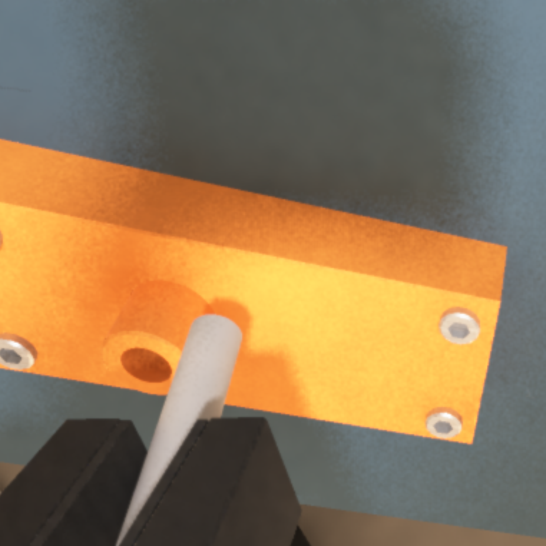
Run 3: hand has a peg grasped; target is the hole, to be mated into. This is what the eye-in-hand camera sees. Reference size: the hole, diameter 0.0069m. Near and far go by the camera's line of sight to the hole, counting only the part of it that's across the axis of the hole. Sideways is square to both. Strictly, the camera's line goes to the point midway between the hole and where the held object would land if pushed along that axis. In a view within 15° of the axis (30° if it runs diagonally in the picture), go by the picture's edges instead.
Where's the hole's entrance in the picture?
[146, 365]

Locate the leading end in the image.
[216, 333]

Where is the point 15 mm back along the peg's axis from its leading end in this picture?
[193, 410]

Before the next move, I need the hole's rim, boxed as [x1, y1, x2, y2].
[120, 347, 171, 382]

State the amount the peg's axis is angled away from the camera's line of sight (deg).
42.6°

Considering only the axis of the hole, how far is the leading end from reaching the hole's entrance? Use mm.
2 mm

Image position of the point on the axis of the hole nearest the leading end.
[140, 376]

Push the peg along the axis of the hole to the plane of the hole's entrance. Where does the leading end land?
[221, 322]

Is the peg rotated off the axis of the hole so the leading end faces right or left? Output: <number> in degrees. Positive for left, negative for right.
4.5

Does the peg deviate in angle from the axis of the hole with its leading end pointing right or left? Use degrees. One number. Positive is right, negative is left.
-4.5

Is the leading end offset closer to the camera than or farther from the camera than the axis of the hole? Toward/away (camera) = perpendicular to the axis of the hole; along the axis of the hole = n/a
closer

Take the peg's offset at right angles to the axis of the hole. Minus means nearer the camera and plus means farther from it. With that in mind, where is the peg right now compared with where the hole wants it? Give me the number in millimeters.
-14 mm
